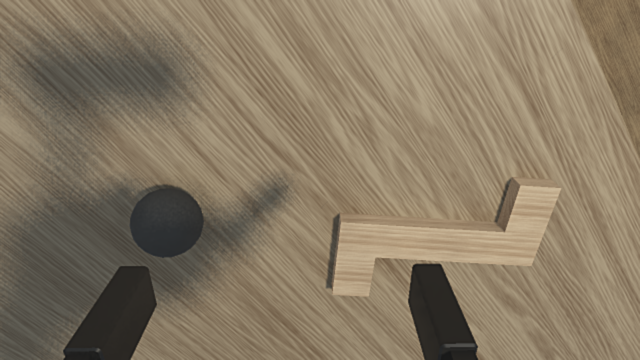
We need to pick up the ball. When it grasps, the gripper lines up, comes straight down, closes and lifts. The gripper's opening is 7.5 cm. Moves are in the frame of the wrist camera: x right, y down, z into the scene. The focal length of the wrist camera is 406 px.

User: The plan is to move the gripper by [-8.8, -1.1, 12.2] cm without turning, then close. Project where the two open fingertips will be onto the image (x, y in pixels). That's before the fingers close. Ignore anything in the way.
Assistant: [89, 213] and [215, 212]

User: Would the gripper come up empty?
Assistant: No

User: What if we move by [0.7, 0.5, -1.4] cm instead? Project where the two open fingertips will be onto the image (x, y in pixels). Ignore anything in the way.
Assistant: [156, 320] and [446, 317]

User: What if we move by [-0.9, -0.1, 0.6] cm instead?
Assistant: [132, 278] and [377, 275]

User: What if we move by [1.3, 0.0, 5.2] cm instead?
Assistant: [236, 253] and [414, 252]

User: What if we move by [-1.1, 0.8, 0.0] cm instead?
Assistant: [115, 312] and [371, 310]

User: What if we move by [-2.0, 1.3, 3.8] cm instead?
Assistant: [142, 295] and [337, 293]

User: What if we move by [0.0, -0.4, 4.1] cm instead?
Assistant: [196, 247] and [386, 246]

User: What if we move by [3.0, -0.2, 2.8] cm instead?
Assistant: [268, 261] and [475, 259]

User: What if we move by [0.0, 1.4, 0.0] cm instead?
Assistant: [153, 334] and [409, 331]
